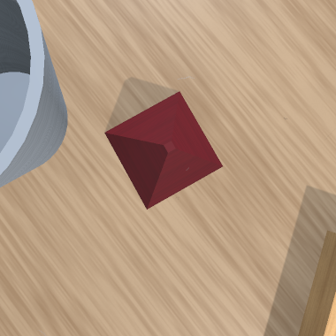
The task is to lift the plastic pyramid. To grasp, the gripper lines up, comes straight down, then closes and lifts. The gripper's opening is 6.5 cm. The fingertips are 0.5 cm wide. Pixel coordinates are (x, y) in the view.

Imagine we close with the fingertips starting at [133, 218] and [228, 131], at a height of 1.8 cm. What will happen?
It slips out of the fingers as they lift.
